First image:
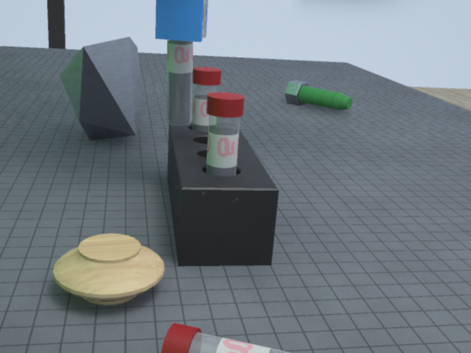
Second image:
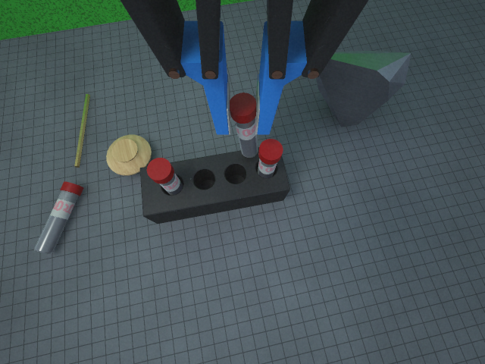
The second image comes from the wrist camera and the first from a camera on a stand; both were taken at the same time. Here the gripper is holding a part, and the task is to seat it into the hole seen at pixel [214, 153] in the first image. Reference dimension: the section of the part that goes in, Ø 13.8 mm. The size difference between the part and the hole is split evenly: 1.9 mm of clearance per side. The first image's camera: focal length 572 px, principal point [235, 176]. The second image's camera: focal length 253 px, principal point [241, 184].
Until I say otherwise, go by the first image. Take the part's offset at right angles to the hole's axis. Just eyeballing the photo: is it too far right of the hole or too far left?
It's too far left.
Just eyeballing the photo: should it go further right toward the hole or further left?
It should go further right.
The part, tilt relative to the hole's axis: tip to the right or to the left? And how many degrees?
Right, 1°
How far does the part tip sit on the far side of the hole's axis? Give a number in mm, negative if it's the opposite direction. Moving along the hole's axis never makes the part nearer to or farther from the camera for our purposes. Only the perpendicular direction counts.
38.9
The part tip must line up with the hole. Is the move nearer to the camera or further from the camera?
Nearer
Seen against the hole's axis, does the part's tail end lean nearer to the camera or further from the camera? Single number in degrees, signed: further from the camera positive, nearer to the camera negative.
-6
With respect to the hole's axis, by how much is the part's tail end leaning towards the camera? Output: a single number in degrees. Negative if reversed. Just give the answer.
6
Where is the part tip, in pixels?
[179, 123]
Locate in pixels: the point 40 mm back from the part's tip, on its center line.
[180, 52]
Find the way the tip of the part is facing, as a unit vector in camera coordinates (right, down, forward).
[-0.05, 0.91, 0.41]
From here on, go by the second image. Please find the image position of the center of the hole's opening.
[204, 178]
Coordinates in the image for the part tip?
[249, 150]
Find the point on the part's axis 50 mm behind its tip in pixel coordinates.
[244, 115]
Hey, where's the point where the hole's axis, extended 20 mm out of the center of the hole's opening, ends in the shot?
[200, 169]
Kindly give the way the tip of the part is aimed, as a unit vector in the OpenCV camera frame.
[0.10, 0.32, 0.94]
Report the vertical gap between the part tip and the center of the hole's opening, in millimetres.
5.0 mm
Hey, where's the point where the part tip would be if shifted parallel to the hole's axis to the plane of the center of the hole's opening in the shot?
[249, 153]
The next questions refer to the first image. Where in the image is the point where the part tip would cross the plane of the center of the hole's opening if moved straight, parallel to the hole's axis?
[178, 131]
